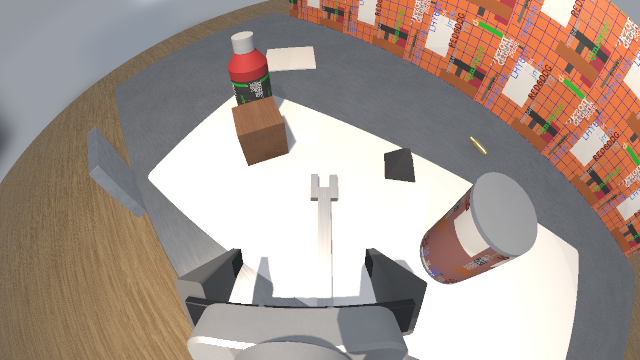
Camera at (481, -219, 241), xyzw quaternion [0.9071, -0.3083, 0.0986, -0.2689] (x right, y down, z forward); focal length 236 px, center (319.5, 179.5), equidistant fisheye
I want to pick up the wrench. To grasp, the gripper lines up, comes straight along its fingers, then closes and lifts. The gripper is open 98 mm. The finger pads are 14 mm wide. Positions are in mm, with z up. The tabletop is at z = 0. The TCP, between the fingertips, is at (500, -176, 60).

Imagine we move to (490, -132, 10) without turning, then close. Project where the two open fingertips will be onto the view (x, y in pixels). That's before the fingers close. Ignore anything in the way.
(228, 240) and (320, 242)

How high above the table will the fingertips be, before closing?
10 mm

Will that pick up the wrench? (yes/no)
no

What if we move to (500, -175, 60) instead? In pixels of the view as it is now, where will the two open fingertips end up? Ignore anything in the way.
(241, 255) and (364, 255)
